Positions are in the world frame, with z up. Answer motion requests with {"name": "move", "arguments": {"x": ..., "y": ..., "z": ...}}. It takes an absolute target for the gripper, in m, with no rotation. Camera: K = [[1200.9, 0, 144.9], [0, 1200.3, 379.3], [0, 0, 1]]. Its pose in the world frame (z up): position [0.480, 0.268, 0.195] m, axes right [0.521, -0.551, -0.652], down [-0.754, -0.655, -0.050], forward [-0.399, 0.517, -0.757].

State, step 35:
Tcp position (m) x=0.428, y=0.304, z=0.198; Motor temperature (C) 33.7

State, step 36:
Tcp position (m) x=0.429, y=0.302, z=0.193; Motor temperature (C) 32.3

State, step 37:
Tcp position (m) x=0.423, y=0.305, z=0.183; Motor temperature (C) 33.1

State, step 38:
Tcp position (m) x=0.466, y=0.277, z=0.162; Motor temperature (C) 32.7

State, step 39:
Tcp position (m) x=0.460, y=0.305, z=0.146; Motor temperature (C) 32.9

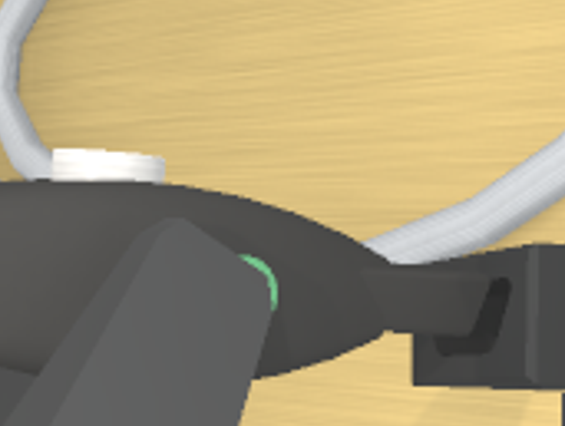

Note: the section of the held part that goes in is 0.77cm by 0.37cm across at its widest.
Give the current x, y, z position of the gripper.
x=0.460, y=0.305, z=0.146
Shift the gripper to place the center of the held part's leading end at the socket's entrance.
{"name": "move", "arguments": {"x": 0.460, "y": 0.304, "z": 0.146}}
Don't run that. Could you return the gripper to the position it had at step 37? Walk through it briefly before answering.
Now at x=0.460, y=0.305, z=0.146
Move by x=-0.037, y=0.000, z=0.037
x: 0.460 - 0.037 = 0.423
y: 0.305 + 0.000 = 0.305
z: 0.146 + 0.037 = 0.183
=> {"name": "move", "arguments": {"x": 0.423, "y": 0.305, "z": 0.183}}
